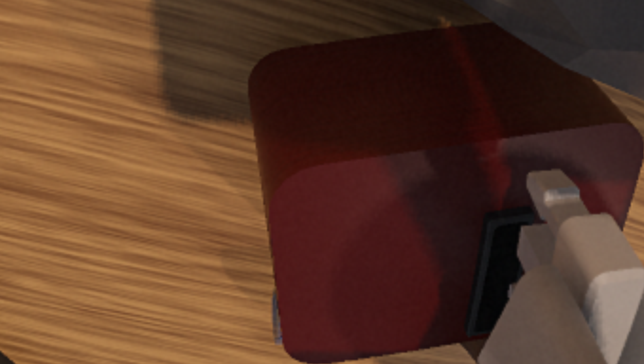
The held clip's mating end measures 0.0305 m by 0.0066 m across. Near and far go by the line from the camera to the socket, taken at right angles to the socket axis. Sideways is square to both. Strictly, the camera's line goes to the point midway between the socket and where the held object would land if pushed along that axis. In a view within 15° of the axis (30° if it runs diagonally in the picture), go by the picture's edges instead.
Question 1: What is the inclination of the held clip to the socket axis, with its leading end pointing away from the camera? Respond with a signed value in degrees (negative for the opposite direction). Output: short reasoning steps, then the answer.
If it were straight, the held clip would be seen about 50° from end-on
It's seen about 43° from end-on
Its tail end leans 50 - 43 = 7° toward the camera, so its leading end points away from the camera
Answer: 7
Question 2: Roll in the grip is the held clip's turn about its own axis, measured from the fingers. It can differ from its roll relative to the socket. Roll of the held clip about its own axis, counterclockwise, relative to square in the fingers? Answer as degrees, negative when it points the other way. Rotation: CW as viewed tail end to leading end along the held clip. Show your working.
Across its leading end, its midline runs from [518, 238] to [550, 235]
Square in the fingers, that would run from [519, 235] to [549, 238]
So it's rolled about 13° counterclockwise
Answer: 13
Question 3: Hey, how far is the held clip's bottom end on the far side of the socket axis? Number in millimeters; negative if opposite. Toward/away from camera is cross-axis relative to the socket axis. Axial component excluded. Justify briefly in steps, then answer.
Leading end at [534, 236], socket at [500, 281]
Gap along the axis ≈ 7.0 mm
Pushed straight in, it lands at [520, 211]
Its miss has a component of 50.6 px toward the camera
Scale that way ≈ 3.25 px/mm
Offset = 50.6 / 3.25 = 15.6 mm
Answer: -15.6
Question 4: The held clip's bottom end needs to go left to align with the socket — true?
Yes
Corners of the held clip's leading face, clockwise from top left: [527, 172], [562, 169], [538, 292], [507, 296]
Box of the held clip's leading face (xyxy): [507, 169, 562, 296]
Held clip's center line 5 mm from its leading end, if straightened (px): [545, 256]
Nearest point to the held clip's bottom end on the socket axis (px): [511, 306]
